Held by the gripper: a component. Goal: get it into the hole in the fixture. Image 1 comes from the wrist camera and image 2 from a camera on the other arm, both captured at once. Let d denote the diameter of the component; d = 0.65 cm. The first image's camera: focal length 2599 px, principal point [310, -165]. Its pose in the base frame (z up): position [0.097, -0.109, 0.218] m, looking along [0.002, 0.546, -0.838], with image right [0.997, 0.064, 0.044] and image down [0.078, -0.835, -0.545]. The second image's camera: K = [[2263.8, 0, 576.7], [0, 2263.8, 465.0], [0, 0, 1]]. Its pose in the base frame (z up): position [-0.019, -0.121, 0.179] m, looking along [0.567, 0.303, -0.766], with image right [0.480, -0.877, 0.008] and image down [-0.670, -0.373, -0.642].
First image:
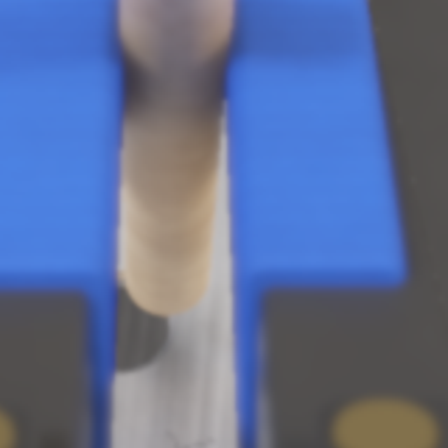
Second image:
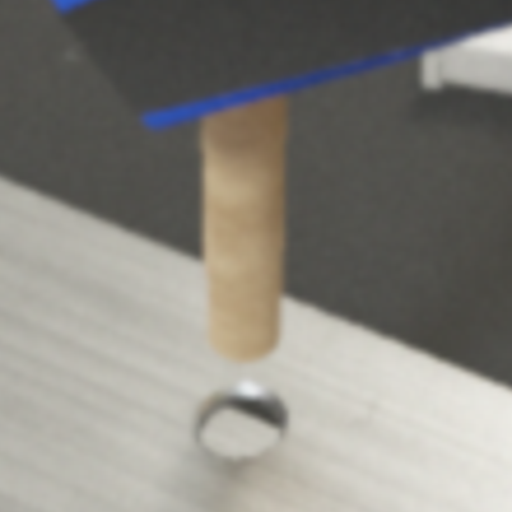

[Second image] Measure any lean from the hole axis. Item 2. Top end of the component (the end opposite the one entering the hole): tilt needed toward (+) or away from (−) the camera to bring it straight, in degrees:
-3°
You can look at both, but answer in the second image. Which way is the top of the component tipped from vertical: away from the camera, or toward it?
toward
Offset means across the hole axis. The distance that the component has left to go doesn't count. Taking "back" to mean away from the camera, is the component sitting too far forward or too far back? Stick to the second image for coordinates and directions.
too far back
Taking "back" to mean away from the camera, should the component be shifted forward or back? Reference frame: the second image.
forward
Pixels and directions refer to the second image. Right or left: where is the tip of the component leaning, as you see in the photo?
left
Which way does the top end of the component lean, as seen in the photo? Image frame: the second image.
Right
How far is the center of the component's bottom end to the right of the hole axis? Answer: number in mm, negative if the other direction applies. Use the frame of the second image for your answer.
1.5
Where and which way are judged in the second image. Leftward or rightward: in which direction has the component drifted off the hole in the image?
Rightward
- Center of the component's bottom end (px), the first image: [167, 274]
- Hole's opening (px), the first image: [121, 321]
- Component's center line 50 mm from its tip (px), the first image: [175, 28]
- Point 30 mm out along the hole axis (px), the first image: [114, 155]
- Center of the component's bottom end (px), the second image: [244, 334]
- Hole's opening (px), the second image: [240, 421]
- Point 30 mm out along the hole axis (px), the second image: [200, 176]
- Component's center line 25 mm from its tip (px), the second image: [244, 130]
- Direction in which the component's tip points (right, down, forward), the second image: [-0.12, 0.61, 0.78]
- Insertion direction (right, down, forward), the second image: [-0.01, 0.64, 0.77]
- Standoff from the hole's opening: 7.6 mm
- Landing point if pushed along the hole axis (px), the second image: [252, 391]
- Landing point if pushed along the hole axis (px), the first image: [167, 312]
